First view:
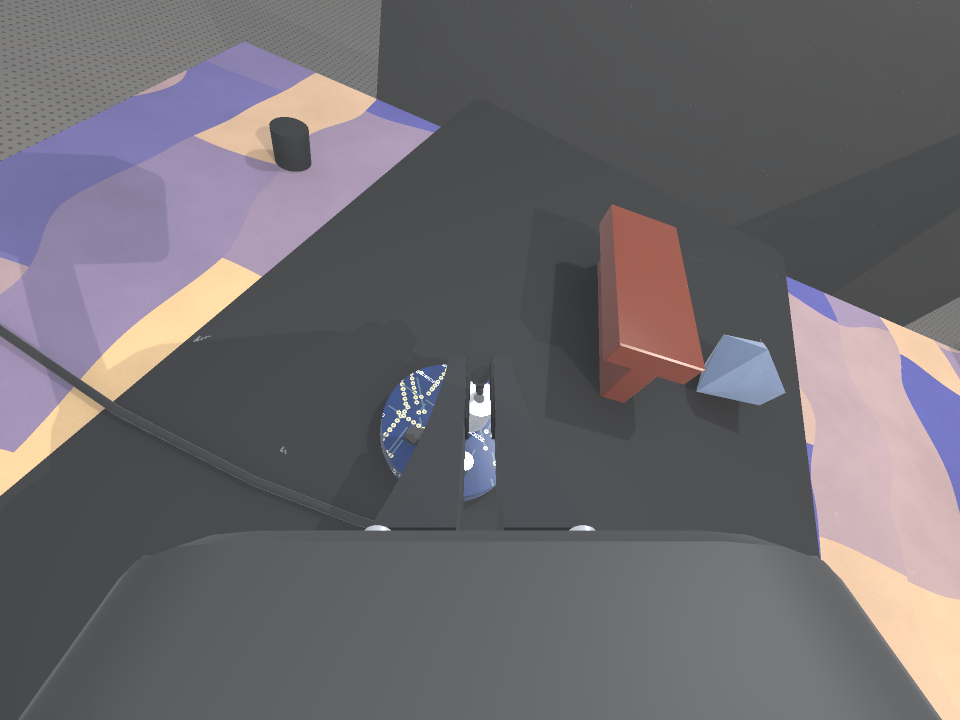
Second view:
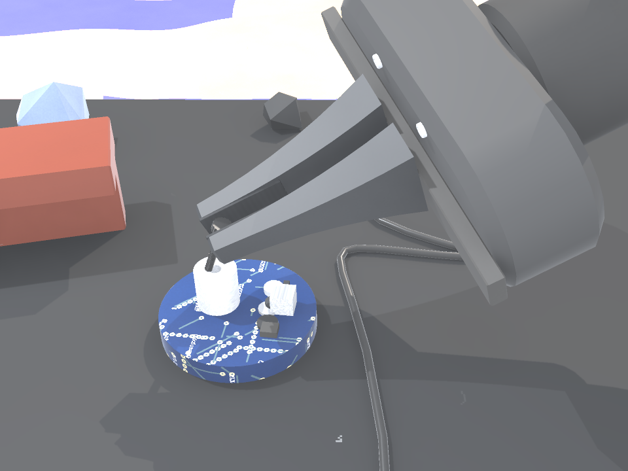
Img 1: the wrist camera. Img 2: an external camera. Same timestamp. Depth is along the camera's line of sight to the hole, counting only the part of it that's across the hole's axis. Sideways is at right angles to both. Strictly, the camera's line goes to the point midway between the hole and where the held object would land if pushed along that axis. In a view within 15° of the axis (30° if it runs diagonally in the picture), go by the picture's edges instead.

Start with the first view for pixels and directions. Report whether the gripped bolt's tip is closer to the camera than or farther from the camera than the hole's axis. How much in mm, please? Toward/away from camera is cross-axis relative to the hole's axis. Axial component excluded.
Farther, 2 mm
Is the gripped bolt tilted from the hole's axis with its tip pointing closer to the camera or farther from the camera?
Farther
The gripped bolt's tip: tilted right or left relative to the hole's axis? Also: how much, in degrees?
Right, 7°
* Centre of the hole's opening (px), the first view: (479, 397)
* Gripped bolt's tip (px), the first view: (479, 391)
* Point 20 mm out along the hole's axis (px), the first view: (493, 372)
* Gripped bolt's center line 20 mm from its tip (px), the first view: (479, 377)
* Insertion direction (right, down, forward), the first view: [-0.26, 0.53, 0.81]
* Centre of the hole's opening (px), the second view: (215, 269)
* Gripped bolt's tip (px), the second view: (208, 269)
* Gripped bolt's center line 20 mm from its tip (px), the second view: (220, 232)
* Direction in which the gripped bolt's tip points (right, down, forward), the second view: [-0.30, 0.66, 0.69]
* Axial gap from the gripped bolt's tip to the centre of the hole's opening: 1 mm
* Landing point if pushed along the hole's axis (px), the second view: (208, 270)
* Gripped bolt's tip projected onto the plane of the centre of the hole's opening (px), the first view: (479, 392)
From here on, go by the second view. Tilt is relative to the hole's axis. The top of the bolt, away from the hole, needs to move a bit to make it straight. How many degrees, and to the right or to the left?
16° to the left
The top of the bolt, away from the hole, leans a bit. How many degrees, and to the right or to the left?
16° to the right
